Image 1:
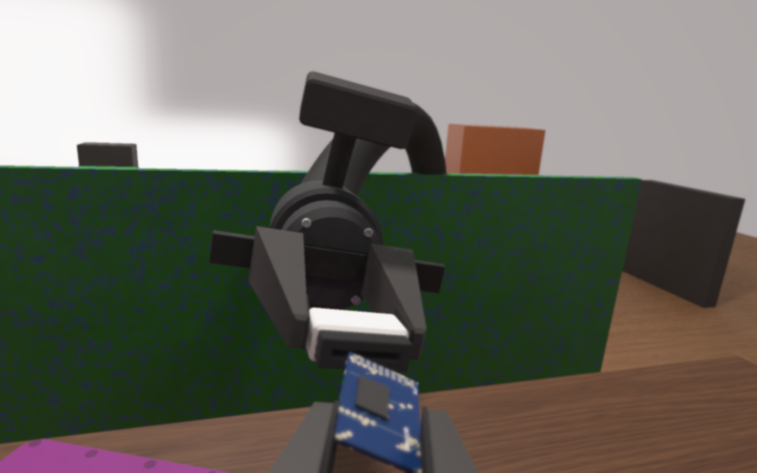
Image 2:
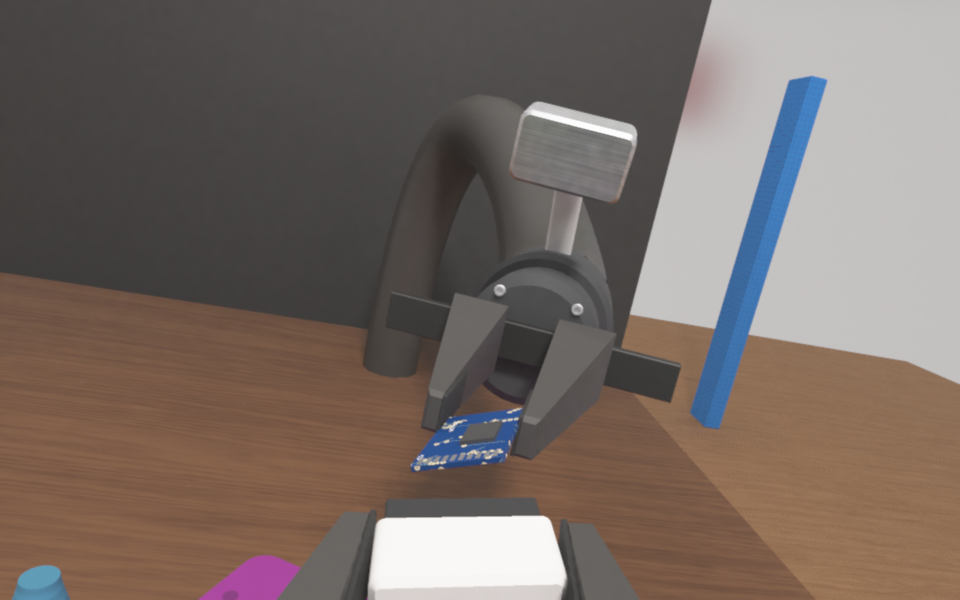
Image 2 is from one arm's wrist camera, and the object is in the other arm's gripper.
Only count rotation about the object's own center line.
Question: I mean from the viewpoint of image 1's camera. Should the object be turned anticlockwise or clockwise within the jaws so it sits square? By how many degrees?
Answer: 24° anticlockwise
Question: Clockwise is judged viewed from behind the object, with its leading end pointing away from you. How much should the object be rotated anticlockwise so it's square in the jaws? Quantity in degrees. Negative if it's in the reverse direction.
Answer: 24
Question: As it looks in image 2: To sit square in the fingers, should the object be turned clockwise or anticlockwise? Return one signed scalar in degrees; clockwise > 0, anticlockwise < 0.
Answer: 24
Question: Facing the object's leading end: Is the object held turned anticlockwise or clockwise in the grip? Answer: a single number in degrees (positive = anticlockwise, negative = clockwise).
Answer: 24
